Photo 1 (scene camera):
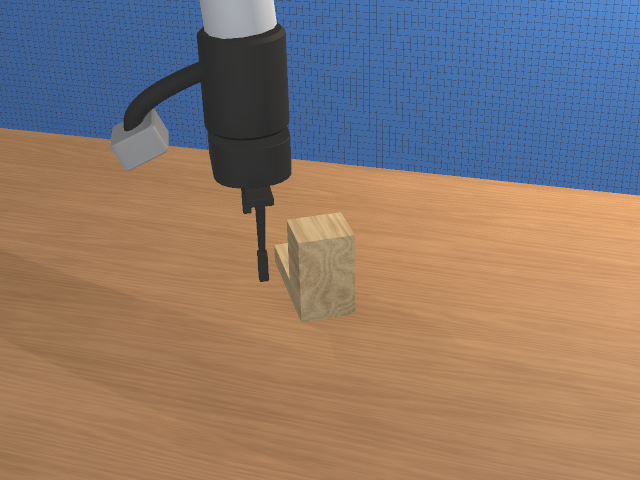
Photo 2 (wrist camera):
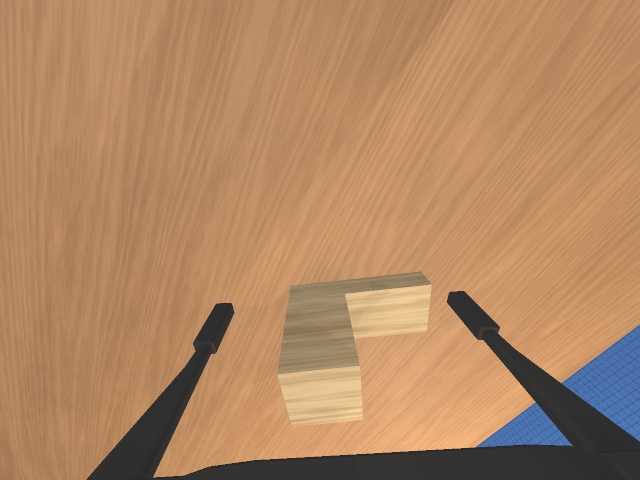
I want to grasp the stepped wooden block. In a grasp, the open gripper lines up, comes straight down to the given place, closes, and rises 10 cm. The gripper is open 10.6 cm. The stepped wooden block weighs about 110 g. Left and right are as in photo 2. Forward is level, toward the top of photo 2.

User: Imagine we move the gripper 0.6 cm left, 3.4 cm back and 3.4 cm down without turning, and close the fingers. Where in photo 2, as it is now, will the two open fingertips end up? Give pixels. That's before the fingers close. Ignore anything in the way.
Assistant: [248, 312] and [400, 305]

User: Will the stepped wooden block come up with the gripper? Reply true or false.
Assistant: true
